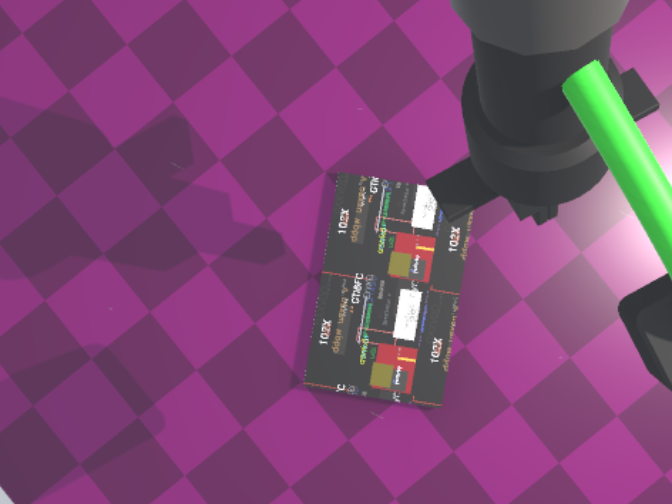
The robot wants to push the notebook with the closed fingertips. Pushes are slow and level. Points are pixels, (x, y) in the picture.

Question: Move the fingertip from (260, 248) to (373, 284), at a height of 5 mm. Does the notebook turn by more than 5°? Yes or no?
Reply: No

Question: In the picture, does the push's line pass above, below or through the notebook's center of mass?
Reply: Through it

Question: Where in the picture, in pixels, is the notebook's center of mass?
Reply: (389, 289)

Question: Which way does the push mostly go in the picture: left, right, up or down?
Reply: right
